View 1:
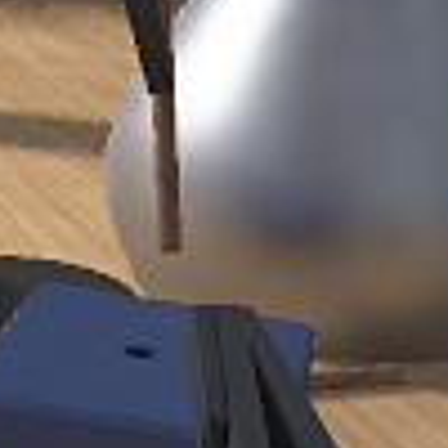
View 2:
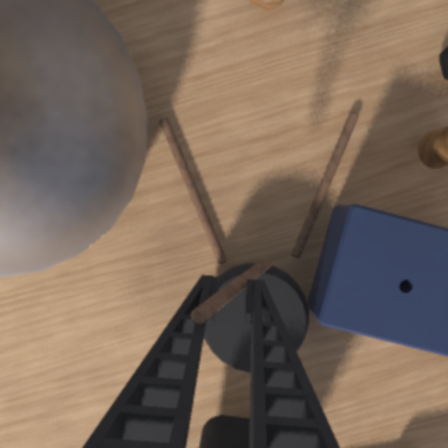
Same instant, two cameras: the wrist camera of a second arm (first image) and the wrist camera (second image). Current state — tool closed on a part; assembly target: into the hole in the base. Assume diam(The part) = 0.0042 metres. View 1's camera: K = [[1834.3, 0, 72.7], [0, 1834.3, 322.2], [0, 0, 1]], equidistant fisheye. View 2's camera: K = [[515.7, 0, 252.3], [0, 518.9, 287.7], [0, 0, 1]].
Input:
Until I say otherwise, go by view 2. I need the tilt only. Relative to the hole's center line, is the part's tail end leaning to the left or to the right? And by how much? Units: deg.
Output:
Left, 18.6°
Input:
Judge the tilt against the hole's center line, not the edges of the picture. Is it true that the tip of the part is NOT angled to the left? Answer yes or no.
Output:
yes
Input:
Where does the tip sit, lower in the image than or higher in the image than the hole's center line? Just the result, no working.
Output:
Higher
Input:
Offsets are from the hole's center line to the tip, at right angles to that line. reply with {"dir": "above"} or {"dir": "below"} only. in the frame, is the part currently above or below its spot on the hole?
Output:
{"dir": "above"}
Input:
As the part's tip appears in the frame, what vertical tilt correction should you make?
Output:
Tip tilted down
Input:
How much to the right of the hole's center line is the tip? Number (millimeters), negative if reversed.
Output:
-54
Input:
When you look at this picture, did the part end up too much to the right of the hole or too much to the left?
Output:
left
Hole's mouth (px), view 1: [139, 352]
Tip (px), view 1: [170, 253]
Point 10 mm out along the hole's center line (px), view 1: [147, 290]
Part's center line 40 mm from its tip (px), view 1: [161, 33]
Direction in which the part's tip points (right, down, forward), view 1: [0.04, 1.00, 0.00]
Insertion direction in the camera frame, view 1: [-0.10, 0.94, 0.32]
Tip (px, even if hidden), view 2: [266, 262]
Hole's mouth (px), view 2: [406, 286]
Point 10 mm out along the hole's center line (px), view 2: [414, 290]
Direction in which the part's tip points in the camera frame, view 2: [0.29, -0.26, 0.92]
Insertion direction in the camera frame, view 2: [-0.03, -0.15, 0.99]
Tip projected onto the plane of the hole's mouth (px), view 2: [266, 262]
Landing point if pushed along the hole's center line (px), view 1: [169, 256]
